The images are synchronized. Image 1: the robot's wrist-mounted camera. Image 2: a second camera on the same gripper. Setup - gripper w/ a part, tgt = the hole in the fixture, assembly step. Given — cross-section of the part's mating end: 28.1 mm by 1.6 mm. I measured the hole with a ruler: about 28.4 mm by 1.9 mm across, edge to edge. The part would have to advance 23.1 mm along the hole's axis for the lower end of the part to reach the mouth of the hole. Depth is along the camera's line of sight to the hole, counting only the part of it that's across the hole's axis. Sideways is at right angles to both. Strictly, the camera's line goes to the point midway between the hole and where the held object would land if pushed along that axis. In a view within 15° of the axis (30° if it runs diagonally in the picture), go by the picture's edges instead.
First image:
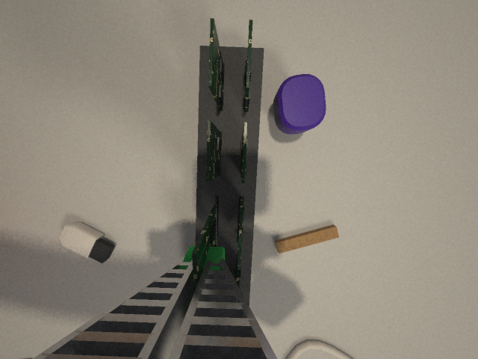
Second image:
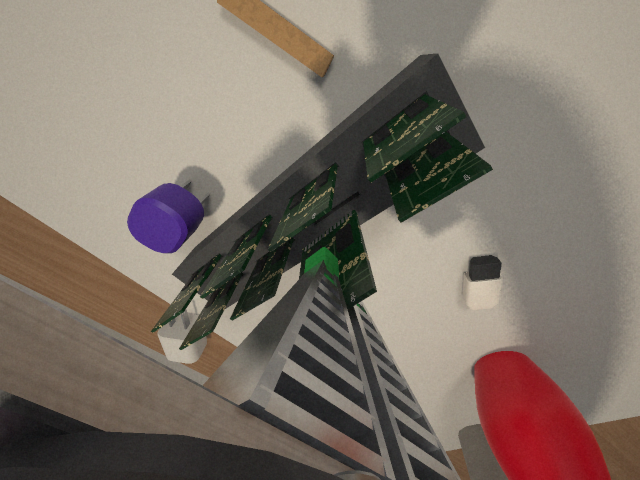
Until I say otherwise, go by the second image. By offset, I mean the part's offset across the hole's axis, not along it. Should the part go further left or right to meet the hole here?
right

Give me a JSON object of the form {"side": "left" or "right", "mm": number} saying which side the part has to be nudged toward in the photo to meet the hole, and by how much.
{"side": "right", "mm": 1.6}

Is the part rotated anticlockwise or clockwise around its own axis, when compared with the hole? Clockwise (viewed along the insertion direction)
anticlockwise

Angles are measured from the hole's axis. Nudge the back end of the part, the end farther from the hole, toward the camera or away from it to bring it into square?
Away from it

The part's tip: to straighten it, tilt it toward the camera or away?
Toward, by 4°.

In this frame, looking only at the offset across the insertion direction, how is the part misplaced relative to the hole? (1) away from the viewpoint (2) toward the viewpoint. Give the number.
2

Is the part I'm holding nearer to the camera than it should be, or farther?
It's nearer than it should be.
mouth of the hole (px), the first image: [216, 216]
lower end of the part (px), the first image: [215, 227]
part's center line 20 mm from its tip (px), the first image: [209, 246]
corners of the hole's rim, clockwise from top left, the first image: [216, 195], [218, 196], [217, 235], [214, 235]
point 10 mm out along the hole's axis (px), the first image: [214, 220]
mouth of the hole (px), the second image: [334, 209]
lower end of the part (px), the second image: [328, 231]
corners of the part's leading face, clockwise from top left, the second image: [302, 248], [354, 209], [356, 211], [305, 251]
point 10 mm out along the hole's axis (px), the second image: [333, 219]
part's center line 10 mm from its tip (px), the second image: [328, 243]
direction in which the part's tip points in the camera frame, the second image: [0.01, -0.51, 0.86]
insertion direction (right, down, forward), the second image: [0.10, -0.56, 0.82]
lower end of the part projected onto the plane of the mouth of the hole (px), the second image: [332, 206]
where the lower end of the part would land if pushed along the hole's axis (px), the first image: [220, 216]
